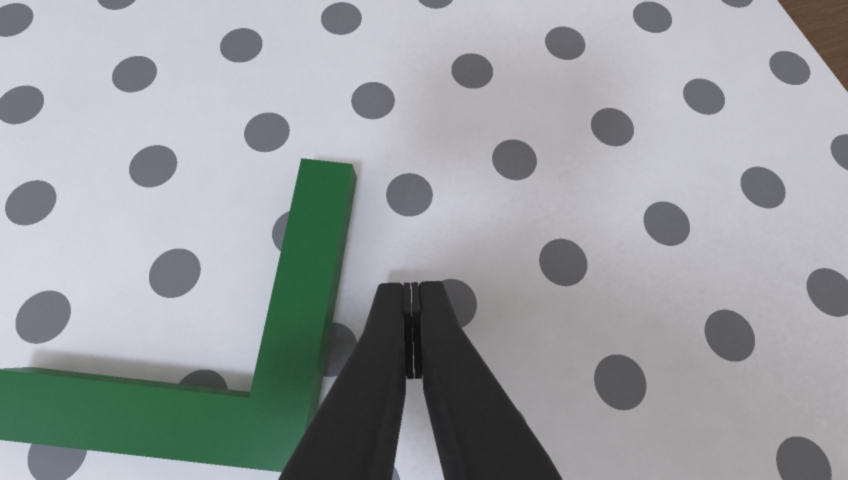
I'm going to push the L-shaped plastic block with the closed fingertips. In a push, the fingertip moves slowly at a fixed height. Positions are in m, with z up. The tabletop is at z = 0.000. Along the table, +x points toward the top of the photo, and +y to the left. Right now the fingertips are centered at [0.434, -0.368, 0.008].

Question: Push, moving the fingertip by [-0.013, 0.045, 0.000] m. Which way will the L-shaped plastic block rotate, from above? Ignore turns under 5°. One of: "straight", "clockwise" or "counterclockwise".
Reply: straight

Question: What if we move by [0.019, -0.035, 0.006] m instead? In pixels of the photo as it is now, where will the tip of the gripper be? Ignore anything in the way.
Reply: [516, 255]
